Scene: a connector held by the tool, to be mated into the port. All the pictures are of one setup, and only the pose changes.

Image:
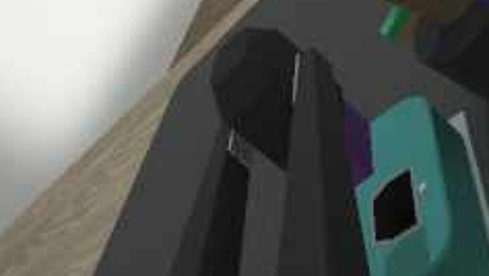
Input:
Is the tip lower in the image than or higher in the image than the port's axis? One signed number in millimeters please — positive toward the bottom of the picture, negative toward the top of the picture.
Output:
-1.4
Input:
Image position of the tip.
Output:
[353, 161]
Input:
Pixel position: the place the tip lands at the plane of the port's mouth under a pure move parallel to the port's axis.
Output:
[399, 203]

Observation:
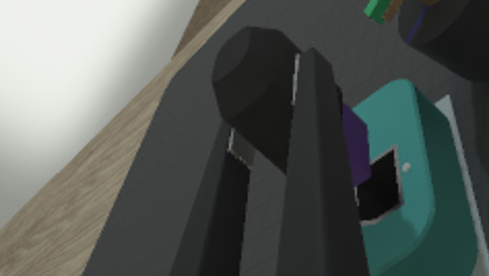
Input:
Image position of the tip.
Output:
[350, 163]
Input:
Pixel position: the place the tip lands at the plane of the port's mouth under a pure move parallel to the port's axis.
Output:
[377, 188]

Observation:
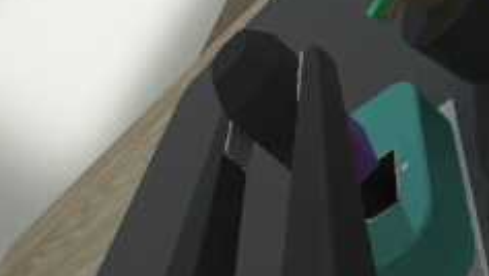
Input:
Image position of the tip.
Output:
[354, 163]
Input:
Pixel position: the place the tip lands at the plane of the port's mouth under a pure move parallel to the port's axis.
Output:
[382, 191]

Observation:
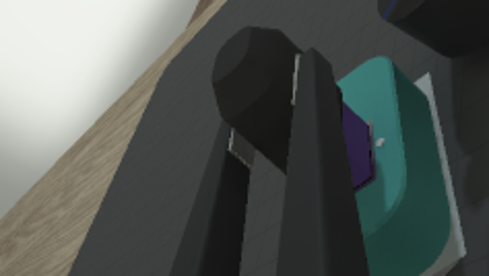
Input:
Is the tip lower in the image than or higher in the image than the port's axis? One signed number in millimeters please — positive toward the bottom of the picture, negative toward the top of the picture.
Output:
0.0
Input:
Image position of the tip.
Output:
[350, 163]
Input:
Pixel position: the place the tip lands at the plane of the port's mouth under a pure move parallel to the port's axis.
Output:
[351, 163]

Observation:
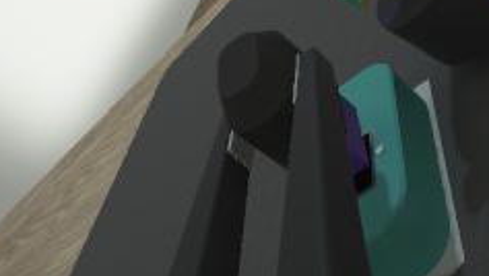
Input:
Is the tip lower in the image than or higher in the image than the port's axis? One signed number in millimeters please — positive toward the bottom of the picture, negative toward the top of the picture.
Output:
-2.5
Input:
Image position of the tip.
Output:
[343, 147]
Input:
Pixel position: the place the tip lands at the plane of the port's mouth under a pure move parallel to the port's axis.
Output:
[350, 154]

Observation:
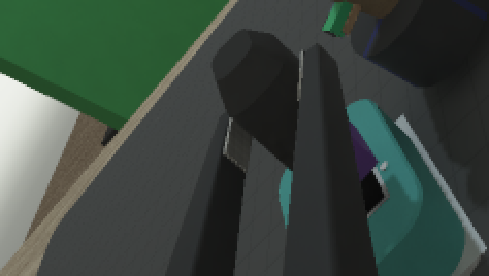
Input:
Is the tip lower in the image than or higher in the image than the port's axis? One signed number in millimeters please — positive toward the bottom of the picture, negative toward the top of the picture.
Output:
-3.6
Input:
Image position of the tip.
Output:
[350, 163]
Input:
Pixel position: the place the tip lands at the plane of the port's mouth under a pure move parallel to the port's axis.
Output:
[375, 187]

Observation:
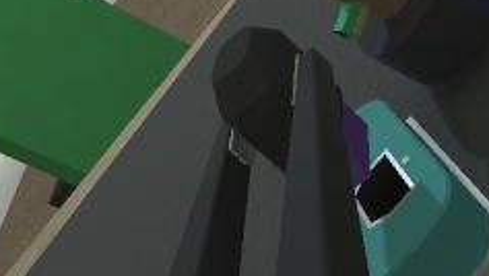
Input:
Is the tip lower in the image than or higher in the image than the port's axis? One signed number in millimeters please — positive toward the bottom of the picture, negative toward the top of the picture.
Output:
0.1
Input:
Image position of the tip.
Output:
[350, 163]
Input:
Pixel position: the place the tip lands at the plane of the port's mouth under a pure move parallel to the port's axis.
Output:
[383, 193]
